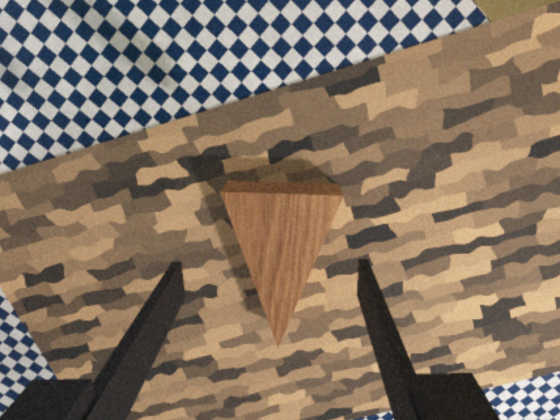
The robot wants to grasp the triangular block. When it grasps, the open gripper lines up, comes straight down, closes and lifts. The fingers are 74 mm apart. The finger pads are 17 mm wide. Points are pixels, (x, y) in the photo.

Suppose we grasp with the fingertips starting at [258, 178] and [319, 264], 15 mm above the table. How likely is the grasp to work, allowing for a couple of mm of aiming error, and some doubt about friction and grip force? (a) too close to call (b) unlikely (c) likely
a
